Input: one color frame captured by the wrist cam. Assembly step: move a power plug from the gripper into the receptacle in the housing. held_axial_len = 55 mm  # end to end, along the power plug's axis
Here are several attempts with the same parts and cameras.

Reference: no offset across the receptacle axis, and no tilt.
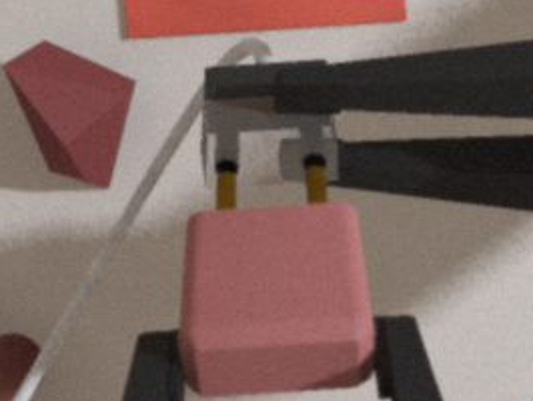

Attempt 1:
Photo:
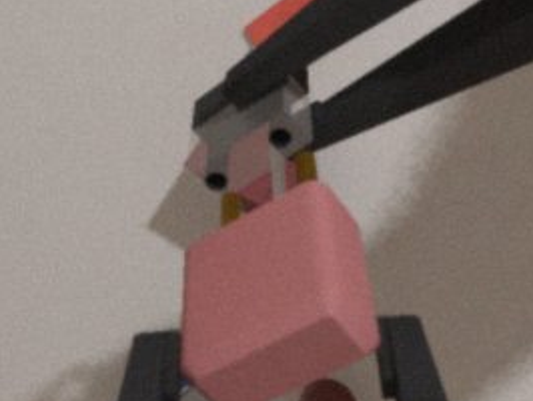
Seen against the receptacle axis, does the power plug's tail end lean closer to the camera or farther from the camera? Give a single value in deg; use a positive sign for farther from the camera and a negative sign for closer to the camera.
1
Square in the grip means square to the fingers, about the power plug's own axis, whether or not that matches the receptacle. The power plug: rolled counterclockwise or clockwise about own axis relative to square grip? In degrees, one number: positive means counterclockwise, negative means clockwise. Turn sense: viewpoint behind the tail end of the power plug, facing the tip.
29
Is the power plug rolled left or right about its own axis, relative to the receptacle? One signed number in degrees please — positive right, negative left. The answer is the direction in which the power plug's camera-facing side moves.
6
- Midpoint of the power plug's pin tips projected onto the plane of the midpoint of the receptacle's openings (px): (267, 145)
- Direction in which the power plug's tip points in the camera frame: [-0.05, -0.65, 0.76]

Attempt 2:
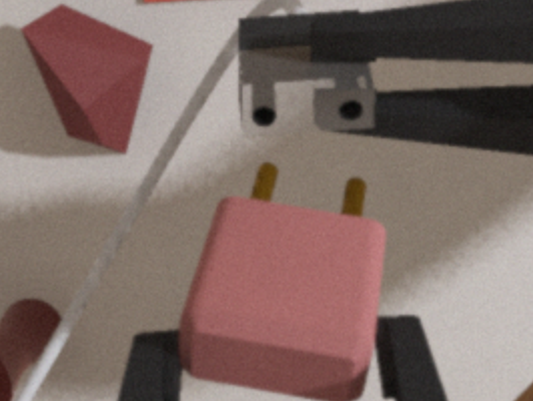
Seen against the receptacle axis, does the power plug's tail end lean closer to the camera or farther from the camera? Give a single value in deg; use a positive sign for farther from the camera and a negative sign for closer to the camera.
-2
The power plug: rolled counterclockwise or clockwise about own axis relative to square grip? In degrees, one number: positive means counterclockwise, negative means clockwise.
-9
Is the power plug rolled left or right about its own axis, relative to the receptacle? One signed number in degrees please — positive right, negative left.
9
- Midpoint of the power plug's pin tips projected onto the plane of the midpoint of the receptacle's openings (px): (308, 139)
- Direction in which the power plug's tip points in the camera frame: [0.15, -0.66, 0.74]
